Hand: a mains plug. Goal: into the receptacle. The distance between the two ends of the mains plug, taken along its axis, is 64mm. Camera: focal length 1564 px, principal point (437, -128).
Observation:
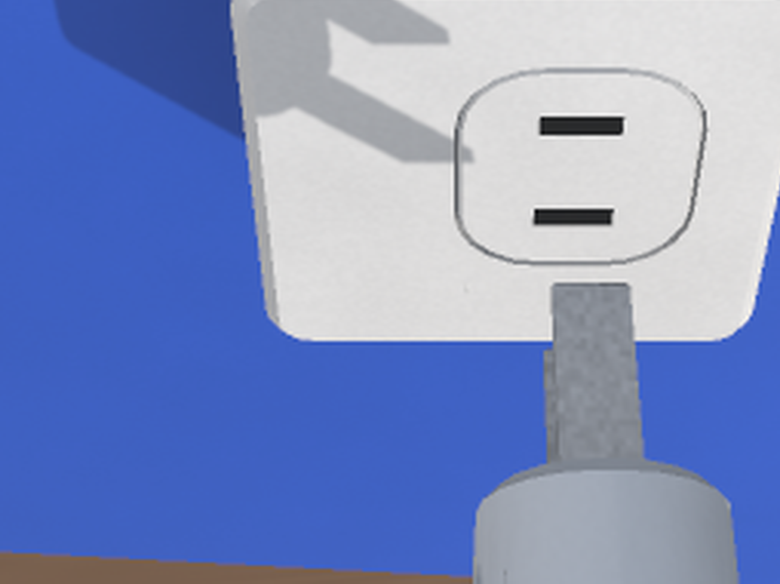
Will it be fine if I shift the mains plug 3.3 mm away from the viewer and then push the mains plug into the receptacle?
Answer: No. That move goes the wrong way. Tilt the mains plug's rear end 9° toward the viewer, pivoting on its tip. Shift the mains plug 3.3 mm toward the viewer. Then guide it straight in.
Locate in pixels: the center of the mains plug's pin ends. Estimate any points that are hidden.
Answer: (584, 318)
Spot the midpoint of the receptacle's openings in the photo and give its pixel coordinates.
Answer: (577, 173)
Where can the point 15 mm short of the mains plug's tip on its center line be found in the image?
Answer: (595, 501)
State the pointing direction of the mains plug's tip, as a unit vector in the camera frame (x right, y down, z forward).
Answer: [0.01, -0.76, 0.65]
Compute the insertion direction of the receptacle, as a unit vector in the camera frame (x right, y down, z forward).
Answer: [0.00, -0.64, 0.77]
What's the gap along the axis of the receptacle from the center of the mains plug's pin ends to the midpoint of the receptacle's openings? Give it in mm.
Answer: 12.9 mm
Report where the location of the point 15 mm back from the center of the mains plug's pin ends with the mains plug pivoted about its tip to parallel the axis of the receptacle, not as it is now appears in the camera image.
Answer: (598, 487)
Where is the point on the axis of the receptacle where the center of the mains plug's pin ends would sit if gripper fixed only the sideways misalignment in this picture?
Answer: (587, 295)
